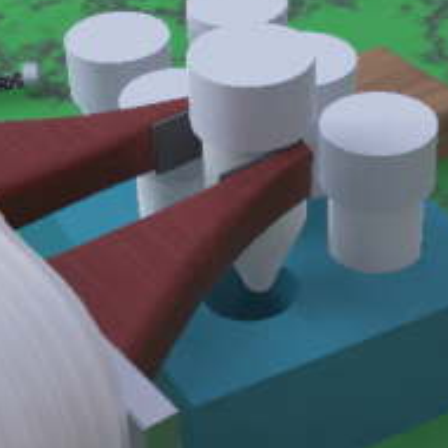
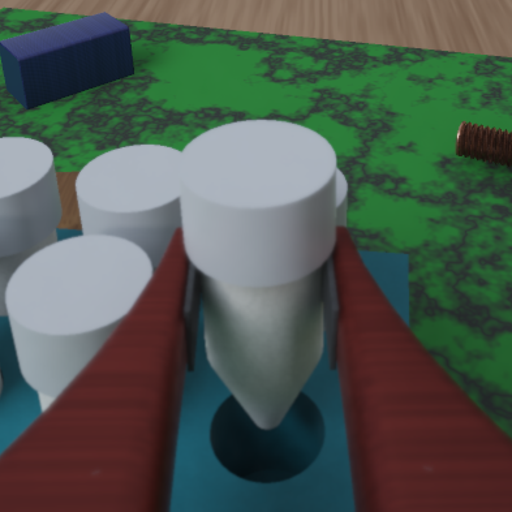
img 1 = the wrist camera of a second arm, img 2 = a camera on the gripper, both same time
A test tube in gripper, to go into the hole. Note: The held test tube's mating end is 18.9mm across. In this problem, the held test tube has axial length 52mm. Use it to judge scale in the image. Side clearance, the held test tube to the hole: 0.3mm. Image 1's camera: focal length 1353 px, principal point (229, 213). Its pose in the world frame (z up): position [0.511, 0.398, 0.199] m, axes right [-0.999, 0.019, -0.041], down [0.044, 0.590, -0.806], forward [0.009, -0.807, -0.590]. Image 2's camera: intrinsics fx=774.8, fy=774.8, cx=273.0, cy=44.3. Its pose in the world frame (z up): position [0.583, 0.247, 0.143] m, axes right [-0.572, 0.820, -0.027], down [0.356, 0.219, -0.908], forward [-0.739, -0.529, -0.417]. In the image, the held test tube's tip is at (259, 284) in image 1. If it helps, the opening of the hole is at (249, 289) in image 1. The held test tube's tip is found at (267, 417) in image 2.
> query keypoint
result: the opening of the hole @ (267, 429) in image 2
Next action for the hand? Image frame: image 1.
Move the test tube 1.9 mm left and 1.3 mm to the near side. Then slide it straight in.

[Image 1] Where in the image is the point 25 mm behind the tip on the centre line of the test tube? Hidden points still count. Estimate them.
(255, 180)

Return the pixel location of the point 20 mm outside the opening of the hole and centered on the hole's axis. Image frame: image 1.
(246, 207)

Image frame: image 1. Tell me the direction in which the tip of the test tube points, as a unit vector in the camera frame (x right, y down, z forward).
[0.04, 0.81, 0.59]

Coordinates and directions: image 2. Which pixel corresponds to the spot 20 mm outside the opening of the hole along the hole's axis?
(263, 340)

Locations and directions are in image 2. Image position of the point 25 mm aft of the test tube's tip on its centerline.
(263, 305)

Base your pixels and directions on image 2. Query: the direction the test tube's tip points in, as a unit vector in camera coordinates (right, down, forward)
[0.03, 0.91, 0.42]

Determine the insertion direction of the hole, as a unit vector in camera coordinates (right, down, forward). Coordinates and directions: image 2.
[0.03, 0.91, 0.42]

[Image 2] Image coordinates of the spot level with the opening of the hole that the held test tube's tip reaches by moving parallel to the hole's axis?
(267, 417)

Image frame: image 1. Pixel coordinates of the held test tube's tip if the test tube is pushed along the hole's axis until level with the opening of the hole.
(259, 284)
